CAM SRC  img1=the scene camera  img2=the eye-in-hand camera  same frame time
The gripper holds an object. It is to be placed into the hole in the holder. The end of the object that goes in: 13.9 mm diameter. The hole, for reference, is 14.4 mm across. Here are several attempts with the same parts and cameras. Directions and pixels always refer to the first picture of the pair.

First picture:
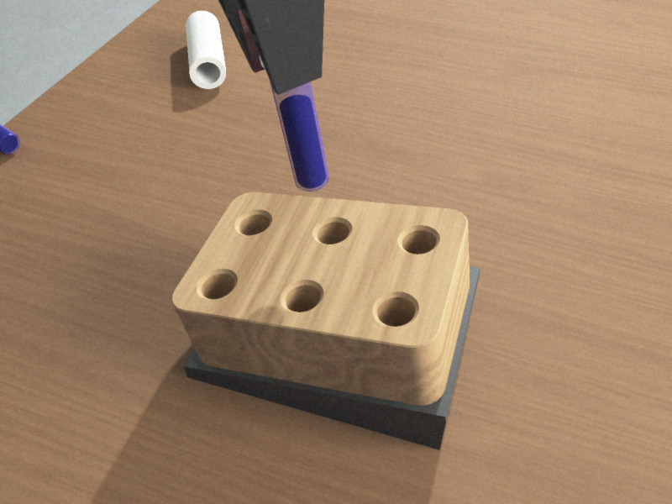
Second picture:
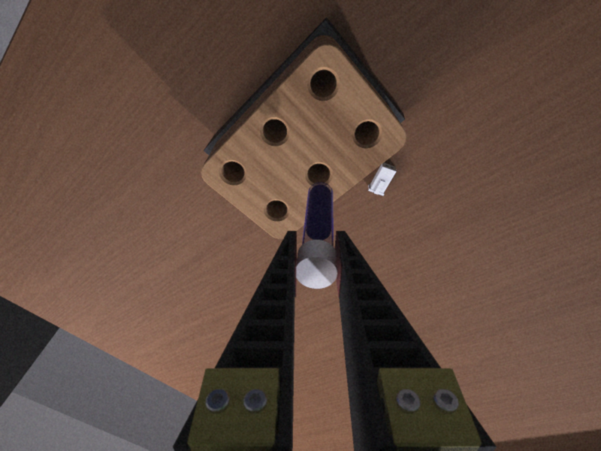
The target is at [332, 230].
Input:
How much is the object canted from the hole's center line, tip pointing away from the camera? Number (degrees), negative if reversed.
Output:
+3
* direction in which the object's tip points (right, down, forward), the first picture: [0.14, 0.68, 0.72]

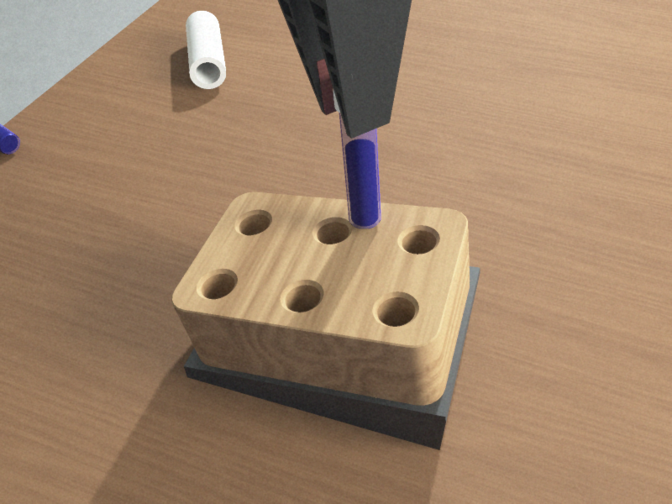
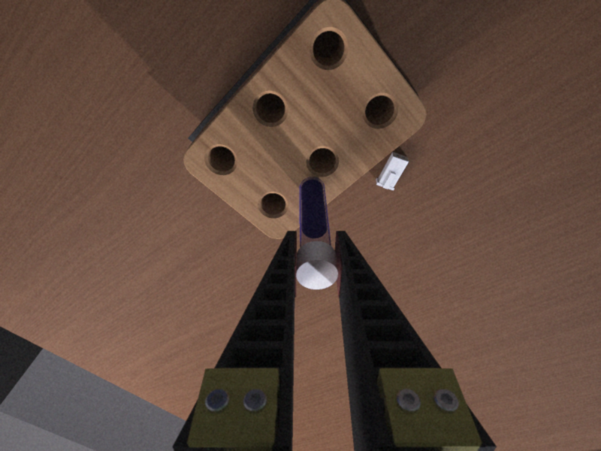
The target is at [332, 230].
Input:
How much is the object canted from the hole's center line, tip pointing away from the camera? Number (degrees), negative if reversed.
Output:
-2
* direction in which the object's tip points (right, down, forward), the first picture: [0.08, 0.76, 0.65]

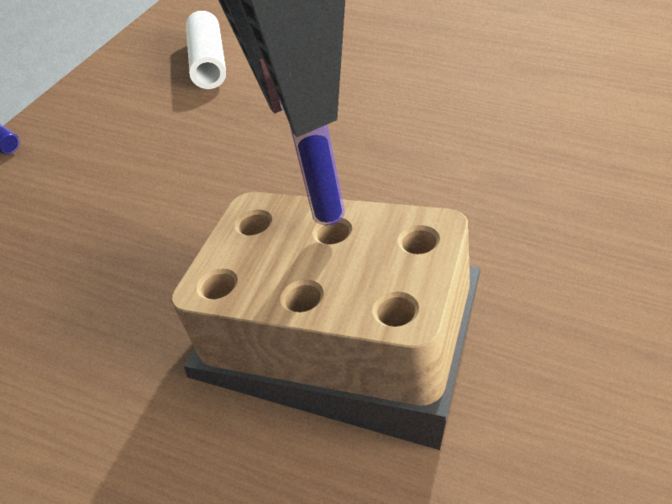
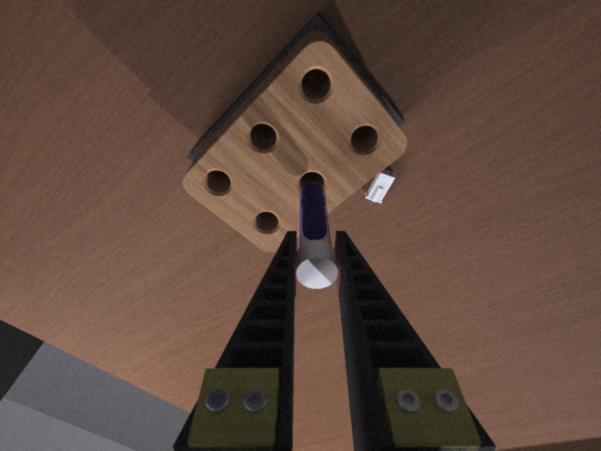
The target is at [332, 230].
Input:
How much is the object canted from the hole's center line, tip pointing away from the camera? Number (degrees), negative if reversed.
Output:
0
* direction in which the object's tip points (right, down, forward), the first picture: [0.16, 0.72, 0.68]
